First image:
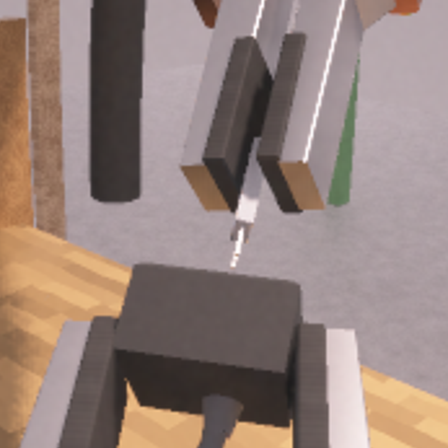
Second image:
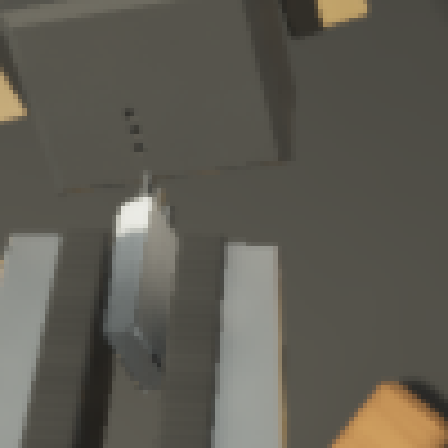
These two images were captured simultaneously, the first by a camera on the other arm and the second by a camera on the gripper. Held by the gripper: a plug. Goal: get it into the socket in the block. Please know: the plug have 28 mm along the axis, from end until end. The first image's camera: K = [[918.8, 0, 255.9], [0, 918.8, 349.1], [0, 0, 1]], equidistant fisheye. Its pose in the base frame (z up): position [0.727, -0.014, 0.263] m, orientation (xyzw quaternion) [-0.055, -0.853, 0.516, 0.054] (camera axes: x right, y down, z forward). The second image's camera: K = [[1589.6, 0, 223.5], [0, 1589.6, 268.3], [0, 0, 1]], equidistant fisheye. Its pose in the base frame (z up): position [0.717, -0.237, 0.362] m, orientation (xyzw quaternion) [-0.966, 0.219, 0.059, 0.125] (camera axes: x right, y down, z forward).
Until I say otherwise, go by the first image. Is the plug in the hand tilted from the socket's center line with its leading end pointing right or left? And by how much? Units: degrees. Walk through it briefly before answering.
Leading end at (234, 261)
20 mm back along its center line: (253, 178)
If it were straight, that would be at (253, 178)
The difference has a component of 0.0 px right
At about 4.86 px/mm, that's 0.0 / 4.86 = 0.0 mm
Its back end leans asin(0.0 / 20) = 0° that way
Answer: 0°
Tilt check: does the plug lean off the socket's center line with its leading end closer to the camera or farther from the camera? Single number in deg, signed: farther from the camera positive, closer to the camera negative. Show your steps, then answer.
Leading end at (234, 261)
20 mm back along its center line: (253, 178)
If it were straight, that would be at (253, 178)
The difference has a component of 0.0 px closer to the camera
At about 2.73 px/mm, that's 0.0 / 2.73 = 0.0 mm
Its back end leans asin(0.0 / 20) = 0° that way
Answer: 0
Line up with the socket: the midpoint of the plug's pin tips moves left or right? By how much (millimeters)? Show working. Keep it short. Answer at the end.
Leading end at (234, 261), socket at (241, 317)
Gap along the axis ≈ 12.1 mm
Pushed straight in, it lands at (222, 315)
Its miss has a component of 19.3 px left
Scale that way ≈ 5.29 px/mm
Offset = 19.3 / 5.29 = 3.6 mm
Answer: 3.6 mm right
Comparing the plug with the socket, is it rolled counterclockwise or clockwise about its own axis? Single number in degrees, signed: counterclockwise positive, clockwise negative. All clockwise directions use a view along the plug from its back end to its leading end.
13
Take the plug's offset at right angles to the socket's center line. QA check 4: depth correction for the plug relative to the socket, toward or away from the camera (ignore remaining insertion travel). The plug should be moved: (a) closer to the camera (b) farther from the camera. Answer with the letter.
a
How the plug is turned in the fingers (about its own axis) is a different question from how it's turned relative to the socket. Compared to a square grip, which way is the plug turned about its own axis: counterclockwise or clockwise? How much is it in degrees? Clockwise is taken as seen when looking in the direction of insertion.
26° counterclockwise
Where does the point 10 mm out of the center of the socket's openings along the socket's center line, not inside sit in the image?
(251, 271)
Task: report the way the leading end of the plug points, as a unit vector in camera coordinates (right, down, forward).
[-0.18, 0.90, -0.41]
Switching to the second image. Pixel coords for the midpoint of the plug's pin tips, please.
(159, 191)
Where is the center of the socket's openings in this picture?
(135, 131)
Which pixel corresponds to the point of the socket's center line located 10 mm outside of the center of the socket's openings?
(127, 182)
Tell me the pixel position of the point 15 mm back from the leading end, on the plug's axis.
(147, 277)
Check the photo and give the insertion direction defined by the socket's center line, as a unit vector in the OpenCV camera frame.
[0.05, -0.64, 0.77]
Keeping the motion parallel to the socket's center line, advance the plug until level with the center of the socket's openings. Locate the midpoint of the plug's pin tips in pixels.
(167, 130)
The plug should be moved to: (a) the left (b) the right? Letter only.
a
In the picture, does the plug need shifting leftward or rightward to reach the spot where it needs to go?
It needs shifting leftward.
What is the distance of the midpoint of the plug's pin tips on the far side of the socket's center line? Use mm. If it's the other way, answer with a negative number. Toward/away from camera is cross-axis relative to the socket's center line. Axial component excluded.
-0.9
